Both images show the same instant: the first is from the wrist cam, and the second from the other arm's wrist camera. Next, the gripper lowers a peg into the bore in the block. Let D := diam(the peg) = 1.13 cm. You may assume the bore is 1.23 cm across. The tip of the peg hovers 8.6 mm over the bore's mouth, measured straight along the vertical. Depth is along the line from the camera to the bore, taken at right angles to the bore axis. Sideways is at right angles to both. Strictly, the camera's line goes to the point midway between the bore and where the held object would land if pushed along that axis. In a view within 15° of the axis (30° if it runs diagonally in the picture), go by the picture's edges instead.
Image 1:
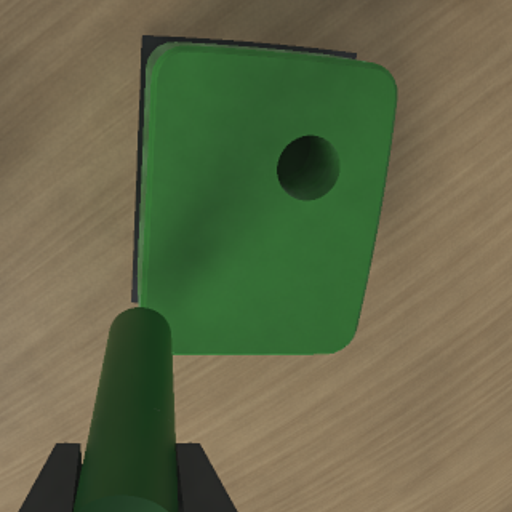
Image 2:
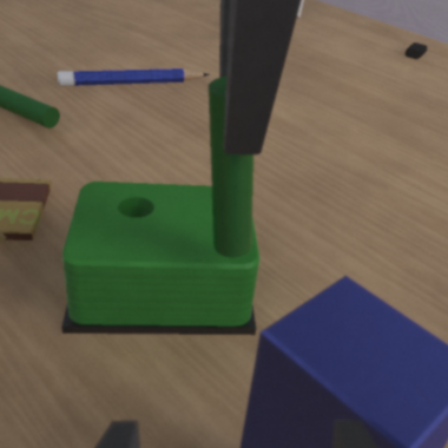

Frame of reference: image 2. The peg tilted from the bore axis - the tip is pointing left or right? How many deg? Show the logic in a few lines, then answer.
Tip at [232, 244]
20 mm back along its center line: [232, 189]
If it were straight, that would be at [239, 187]
The difference has a component of 7.2 px left
At about 3.64 px/mm, that's 7.2 / 3.64 = 2.0 mm
Its rear end leans asin(2.0 / 20) = 6° that way, so its tip points right
Final answer: 6° right

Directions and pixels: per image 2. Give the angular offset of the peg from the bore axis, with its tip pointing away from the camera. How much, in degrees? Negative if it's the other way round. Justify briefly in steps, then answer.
Tip at [232, 244]
20 mm back along its center line: [232, 189]
If it were straight, that would be at [239, 187]
The difference has a component of 2.4 px closer to the camera
At about 1.99 px/mm, that's 2.4 / 1.99 = 1.2 mm
Its rear end leans asin(1.2 / 20) = 3° that way, so its tip points farther from the camera
Final answer: 3

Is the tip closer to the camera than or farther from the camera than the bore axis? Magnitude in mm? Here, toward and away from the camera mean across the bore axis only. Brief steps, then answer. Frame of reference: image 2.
Image 2: tip at [232, 244], bore at [136, 207]
Image 1: tip at [140, 336], bore at [309, 168]
Let g be the gap along the axis, d the offset away from image 2's camera, and s the offset to the right in image 2
s ≈ 31.0 mm
In image 2 it looks -11.2 mm out along the axis: 0.82 g + 0.57 d - 0.06 s = -11.2
In image 1 it looks 41.7 mm across the axis (down is positive): -0.53 d + 0.85 s = 41.7
Solving: g = 8.7 mm, d = -29.0 mm
Final answer: 29.0 mm closer
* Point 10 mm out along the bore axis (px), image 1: [326, 183]
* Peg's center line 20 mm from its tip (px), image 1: [135, 391]
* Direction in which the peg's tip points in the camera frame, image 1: [0.05, -0.26, 0.96]
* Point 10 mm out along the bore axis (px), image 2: [135, 182]
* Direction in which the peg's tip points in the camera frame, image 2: [0.00, 0.77, 0.63]
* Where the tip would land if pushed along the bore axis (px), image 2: [230, 266]
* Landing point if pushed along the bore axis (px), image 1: [139, 313]

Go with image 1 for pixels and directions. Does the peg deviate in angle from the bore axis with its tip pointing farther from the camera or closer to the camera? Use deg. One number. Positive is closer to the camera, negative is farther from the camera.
-7

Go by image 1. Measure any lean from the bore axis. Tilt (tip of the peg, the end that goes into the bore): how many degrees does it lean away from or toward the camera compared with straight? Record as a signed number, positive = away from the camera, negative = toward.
7°
